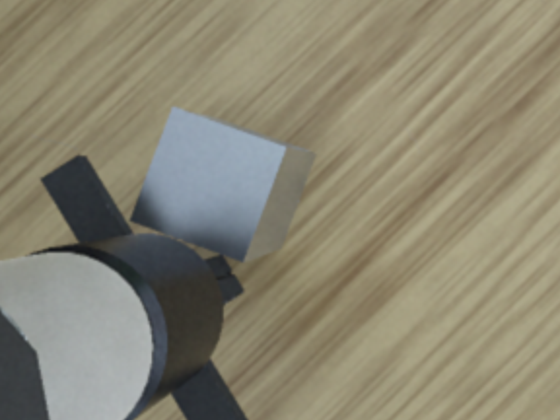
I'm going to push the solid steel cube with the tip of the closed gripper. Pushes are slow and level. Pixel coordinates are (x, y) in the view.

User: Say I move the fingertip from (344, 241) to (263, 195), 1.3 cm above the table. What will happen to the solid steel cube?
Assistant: It slides along with almost no turn.
